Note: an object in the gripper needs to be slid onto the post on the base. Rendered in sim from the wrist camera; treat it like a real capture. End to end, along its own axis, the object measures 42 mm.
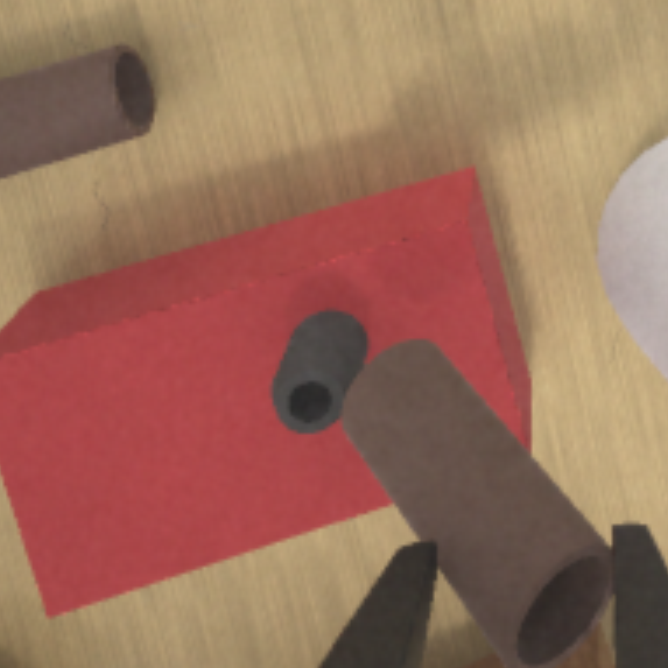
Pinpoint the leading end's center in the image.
[393, 389]

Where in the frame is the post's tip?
[310, 402]

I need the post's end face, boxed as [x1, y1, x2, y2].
[275, 370, 344, 433]

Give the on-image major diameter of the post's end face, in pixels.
70

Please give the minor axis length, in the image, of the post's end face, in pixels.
62

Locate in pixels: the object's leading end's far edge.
[378, 440]

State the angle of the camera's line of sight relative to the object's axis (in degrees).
48

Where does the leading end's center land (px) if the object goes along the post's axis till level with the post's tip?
[398, 365]

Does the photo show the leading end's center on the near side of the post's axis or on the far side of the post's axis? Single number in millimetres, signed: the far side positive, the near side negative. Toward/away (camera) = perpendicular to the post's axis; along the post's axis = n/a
-8

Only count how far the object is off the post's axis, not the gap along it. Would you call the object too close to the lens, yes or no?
Yes

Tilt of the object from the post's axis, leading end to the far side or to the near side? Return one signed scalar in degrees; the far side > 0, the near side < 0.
-2

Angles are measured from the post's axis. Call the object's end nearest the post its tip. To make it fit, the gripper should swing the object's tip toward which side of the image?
Right

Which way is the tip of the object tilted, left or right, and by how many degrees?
Left, 35 degrees
